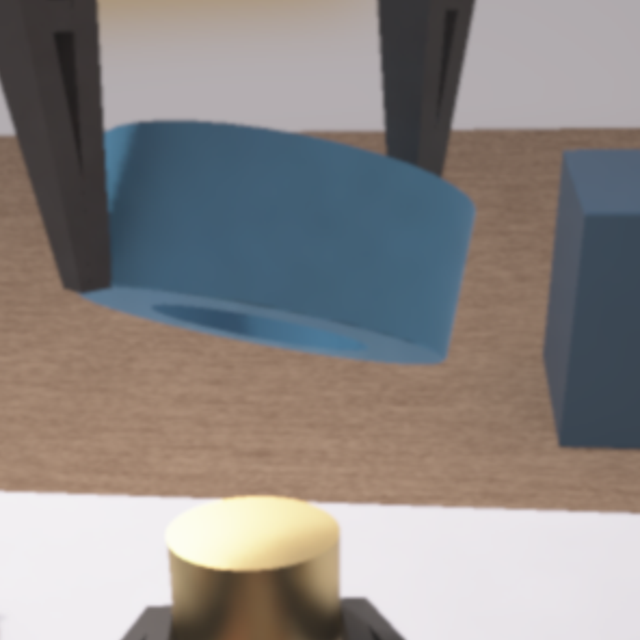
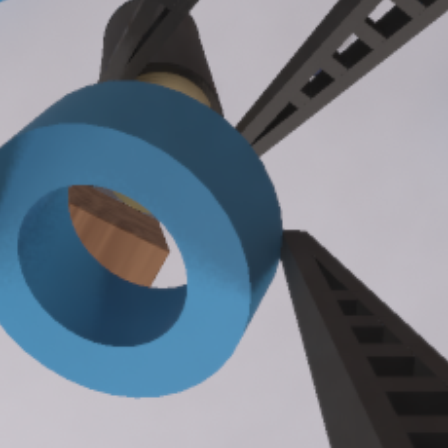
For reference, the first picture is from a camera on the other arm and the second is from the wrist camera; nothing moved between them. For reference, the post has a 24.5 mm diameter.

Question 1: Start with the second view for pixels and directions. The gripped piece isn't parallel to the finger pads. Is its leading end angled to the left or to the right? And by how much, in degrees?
right, 22 deg
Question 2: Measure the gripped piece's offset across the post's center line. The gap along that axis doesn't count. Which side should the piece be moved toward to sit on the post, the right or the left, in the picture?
right
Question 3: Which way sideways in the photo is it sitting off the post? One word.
left
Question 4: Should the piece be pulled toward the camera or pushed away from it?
pulled
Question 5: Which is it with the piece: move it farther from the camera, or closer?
Move it closer to the camera, 1 mm.
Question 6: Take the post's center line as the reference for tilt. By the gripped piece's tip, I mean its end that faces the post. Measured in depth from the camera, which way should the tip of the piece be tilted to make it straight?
Away from the camera
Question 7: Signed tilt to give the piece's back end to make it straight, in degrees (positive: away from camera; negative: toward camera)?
-6°
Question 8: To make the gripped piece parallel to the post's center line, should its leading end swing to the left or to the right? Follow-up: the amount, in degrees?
left, 23 deg
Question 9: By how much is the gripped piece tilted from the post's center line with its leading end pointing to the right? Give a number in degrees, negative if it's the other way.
23
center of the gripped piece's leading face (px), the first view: [260, 328]
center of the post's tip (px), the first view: [253, 531]
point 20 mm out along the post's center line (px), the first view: [247, 394]
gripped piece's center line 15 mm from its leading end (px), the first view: [281, 215]
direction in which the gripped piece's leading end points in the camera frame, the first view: [-0.18, 0.98, 0.09]
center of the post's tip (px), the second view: [162, 157]
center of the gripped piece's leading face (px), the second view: [144, 214]
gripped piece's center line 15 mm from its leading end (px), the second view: [110, 256]
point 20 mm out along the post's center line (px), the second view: [165, 190]
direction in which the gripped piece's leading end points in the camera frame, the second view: [0.38, -0.44, 0.82]
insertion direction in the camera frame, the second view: [0.00, -0.34, 0.94]
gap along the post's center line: 28 mm
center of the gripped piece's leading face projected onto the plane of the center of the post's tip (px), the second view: [142, 165]
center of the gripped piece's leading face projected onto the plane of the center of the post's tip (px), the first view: [267, 519]
